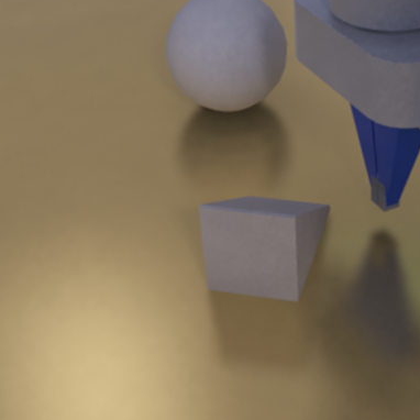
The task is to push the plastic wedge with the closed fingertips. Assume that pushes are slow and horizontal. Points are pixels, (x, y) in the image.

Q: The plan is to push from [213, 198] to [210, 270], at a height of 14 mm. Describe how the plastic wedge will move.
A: It slides, and turns counterclockwise by about 20° (seen from above).
